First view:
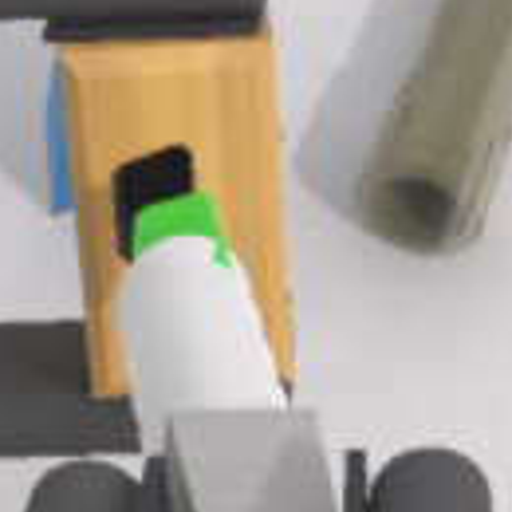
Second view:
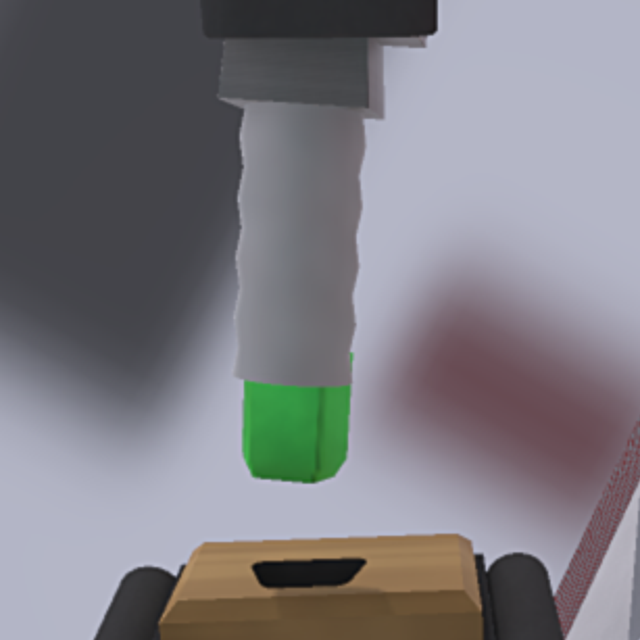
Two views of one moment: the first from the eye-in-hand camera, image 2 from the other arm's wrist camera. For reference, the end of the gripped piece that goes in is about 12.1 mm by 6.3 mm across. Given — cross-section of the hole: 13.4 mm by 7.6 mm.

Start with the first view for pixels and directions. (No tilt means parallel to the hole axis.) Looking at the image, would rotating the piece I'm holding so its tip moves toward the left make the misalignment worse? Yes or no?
Yes
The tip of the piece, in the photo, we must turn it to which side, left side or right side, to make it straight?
right
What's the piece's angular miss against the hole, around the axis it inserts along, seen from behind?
8 degrees clockwise
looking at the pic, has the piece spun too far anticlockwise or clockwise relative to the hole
clockwise
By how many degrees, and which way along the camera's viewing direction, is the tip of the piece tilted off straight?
5° toward the camera
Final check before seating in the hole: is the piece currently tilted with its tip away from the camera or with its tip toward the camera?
It is tilted with its tip 5° toward the camera.
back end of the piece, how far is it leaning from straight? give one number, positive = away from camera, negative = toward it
+5°
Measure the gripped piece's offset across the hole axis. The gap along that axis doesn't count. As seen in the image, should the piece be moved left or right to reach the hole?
Left
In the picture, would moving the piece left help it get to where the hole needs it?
Yes
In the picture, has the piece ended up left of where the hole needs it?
No
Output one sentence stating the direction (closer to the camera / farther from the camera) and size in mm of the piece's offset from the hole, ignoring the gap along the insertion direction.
The piece is 1.6 mm closer to the camera.
